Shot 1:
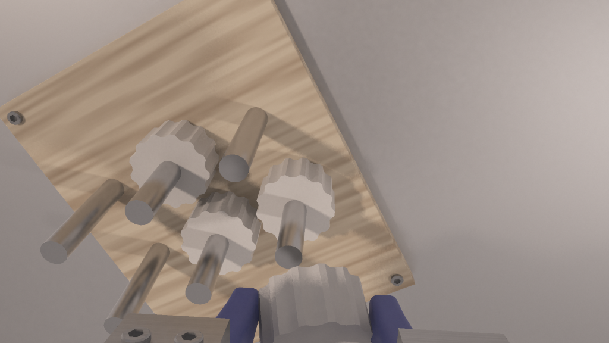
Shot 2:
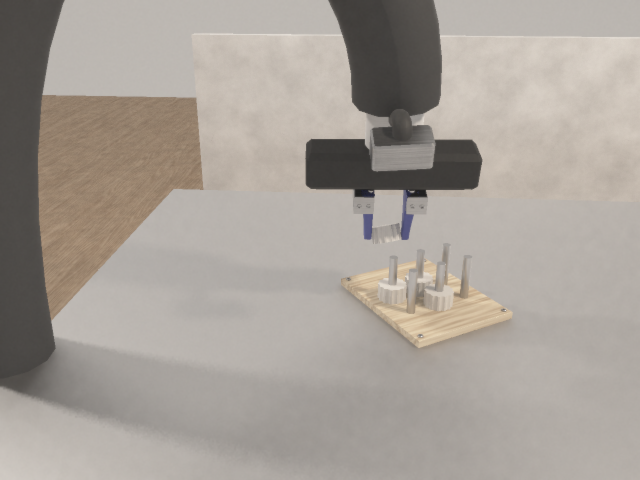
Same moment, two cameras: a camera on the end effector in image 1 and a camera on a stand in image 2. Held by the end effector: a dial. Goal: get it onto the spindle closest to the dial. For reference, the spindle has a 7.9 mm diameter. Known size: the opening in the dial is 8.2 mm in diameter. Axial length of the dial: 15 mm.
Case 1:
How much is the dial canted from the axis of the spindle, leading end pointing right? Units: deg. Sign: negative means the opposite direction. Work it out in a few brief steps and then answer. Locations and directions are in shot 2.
Leading end at (387, 241)
10 mm back along its center line: (385, 230)
If it were straight, that would be at (387, 231)
The difference has a component of 2.5 px left
At about 1.11 px/mm, that's 2.5 / 1.11 = 2.3 mm
Its back end leans asin(2.3 / 10) = 13° that way, so its leading end points right
Answer: 13
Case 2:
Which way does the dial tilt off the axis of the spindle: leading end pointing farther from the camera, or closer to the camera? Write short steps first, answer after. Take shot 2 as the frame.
If it were straight, the dial would be seen about 67° from end-on
It's seen about 86° from end-on
Its back end leans 86 - 67 = 19° farther from the camera, so its leading end points closer to the camera
Answer: closer
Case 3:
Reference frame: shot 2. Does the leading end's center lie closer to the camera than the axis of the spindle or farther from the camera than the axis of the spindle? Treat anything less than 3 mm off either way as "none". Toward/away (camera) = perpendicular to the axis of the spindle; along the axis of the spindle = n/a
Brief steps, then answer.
Shot 2: leading end at (387, 241), spindle at (393, 257)
Shot 1: leading end at (309, 294), spindle at (288, 257)
Let g be the gap along the axis, d the offset away from shot 2's camera, and s the offset to the right in shot 2
s ≈ -6.5 mm
In shot 2 it looks 14.2 mm out along the axis: 0.91 g + 0.42 d = 14.2
In shot 1 it looks 8.3 mm out along the axis: 0.57 g + 0.82 d - 0.01 s = 8.3
Solving: g = 16.2 mm, d = -1.2 mm
Answer: none
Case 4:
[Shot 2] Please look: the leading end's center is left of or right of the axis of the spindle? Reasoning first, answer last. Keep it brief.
Leading end at (387, 241), spindle at (393, 257)
Gap along the axis ≈ 16.2 mm
Pushed straight on, it lands at (386, 257)
Its miss has a component of 7.1 px left
Scale that way ≈ 1.1 px/mm
Offset = 7.1 / 1.1 = 6.5 mm
Answer: left
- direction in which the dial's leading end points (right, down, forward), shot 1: [-0.13, -0.70, 0.70]
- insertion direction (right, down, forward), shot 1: [0.05, -0.41, 0.91]
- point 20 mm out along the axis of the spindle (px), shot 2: (394, 237)
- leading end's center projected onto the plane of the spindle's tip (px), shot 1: (311, 256)
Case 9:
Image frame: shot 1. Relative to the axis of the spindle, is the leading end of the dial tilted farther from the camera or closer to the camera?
closer
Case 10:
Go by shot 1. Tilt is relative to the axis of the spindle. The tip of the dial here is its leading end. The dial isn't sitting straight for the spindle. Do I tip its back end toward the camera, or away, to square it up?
Toward
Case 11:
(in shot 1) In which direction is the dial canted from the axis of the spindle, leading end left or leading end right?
left
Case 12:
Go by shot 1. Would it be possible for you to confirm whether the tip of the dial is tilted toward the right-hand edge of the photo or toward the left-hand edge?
It is tilted toward the left-hand edge.
